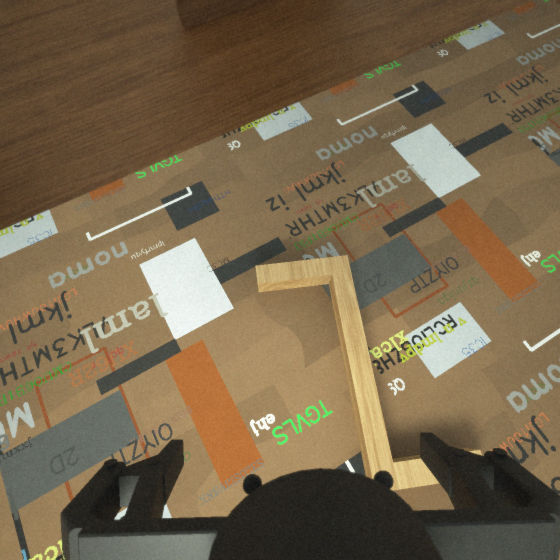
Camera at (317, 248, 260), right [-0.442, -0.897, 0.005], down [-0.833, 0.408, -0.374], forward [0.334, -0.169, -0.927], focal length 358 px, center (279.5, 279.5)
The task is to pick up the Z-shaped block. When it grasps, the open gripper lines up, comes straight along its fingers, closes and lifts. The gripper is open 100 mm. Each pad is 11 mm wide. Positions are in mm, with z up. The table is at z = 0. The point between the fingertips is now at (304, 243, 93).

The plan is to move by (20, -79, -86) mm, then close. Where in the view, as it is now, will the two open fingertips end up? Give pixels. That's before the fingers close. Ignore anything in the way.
(310, 359) and (452, 355)

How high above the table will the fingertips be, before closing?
7 mm

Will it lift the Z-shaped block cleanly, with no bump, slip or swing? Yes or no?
Yes

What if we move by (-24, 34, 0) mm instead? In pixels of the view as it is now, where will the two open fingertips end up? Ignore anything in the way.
(122, 556) and (382, 548)

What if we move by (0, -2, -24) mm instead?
(200, 446) and (405, 440)

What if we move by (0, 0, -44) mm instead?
(203, 446) and (390, 441)

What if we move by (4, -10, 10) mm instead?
(196, 431) and (442, 424)
